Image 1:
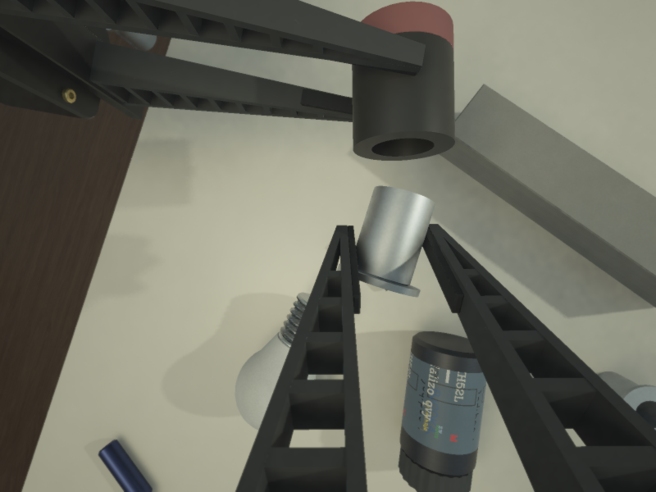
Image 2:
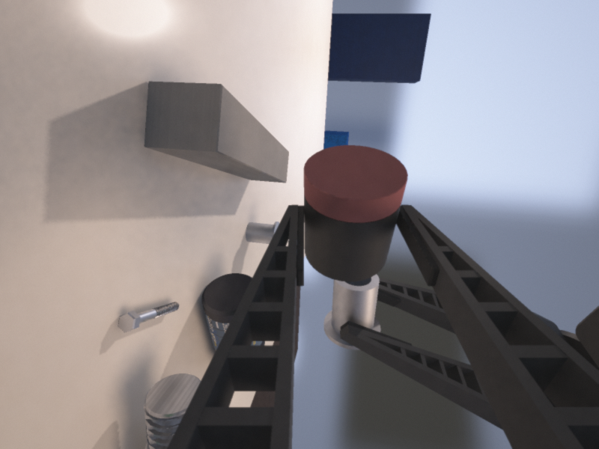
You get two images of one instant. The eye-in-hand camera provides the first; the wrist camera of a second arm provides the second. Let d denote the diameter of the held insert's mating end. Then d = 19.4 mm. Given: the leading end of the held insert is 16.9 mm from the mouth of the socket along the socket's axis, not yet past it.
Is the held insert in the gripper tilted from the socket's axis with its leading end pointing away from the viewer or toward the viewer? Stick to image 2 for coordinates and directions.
away

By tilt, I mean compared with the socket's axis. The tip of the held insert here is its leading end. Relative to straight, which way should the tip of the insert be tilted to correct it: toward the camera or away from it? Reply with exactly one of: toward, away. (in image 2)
toward

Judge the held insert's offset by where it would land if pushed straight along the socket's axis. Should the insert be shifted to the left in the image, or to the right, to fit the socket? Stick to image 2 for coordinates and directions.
It should be shifted to the left.

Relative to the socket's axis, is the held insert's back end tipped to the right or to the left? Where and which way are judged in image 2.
right

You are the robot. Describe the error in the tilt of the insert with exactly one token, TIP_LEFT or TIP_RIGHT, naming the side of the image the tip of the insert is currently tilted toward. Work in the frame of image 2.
TIP_LEFT
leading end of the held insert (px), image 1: (404, 196)
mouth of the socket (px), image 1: (402, 148)
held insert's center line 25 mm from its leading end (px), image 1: (380, 273)
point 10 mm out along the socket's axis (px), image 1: (402, 178)
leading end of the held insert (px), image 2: (356, 277)
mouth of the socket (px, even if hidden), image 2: (345, 248)
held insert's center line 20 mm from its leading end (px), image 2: (352, 314)
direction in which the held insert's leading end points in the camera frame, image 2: [0.01, -0.92, -0.39]
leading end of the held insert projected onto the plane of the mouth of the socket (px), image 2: (361, 250)
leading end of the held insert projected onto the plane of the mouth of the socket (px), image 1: (403, 142)
